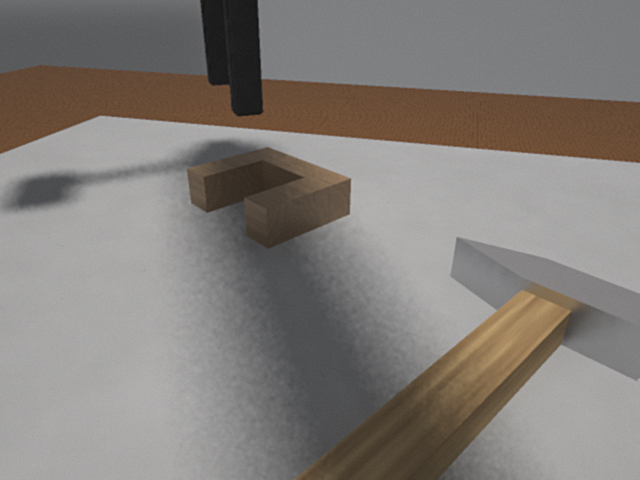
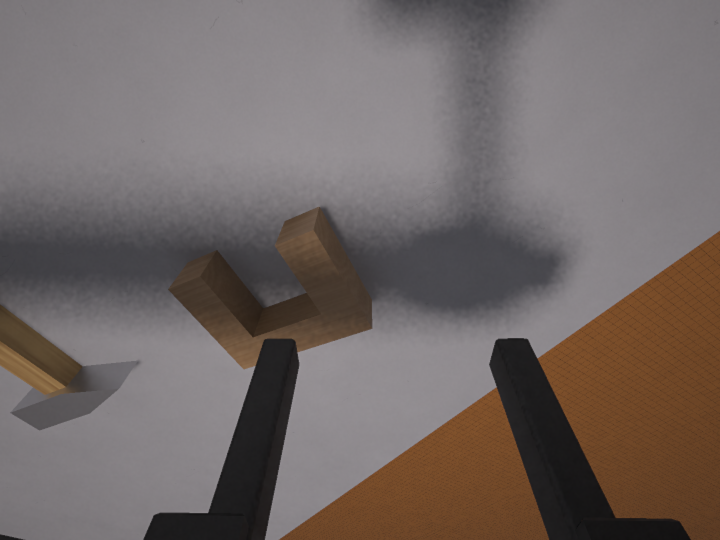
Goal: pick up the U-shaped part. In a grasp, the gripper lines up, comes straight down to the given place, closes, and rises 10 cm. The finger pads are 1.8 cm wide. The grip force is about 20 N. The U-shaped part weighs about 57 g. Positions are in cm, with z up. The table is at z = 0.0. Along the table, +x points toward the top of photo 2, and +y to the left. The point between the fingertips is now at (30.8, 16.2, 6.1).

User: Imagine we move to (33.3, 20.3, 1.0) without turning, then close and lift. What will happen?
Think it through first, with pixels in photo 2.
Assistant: Open fingertips: (231, 242) and (393, 240)
Their height above the table: 1.0 cm
Way in: clear.
The fingers overlap it by 1.5 cm from their tips.
Width at the pads: 2.8 cm
Once gripped, the pads press on it head-on.
Weight: about 57 g
Center of mass: (283, 302), 4.3 cm horizontally from the middle of where it's gripped
The pads can hold that.
Answer: It's held firmly, and lifts cleanly.

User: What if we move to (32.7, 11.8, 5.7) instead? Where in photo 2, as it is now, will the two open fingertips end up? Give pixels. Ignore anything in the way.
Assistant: (401, 314) and (605, 313)

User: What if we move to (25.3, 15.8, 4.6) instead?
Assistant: (319, 397) and (470, 398)

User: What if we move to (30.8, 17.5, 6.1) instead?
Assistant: (267, 350) and (459, 349)

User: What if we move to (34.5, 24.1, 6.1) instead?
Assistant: (83, 281) and (299, 279)
